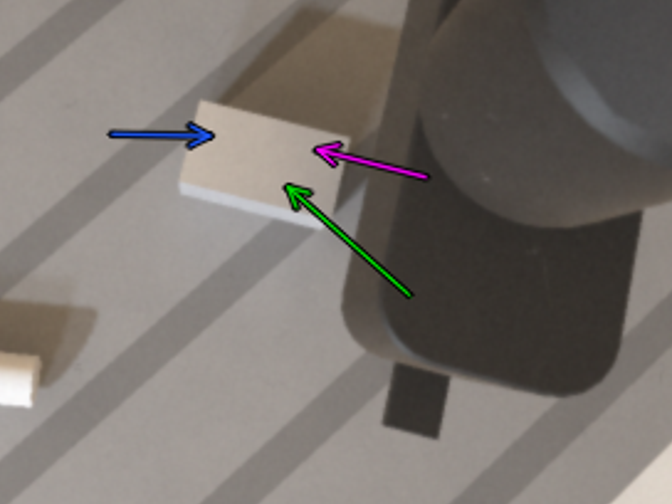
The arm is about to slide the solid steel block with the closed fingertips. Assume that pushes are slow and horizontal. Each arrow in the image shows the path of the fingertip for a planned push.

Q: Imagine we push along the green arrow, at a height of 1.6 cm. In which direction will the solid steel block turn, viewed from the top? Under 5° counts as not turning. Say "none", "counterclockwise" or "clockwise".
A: none
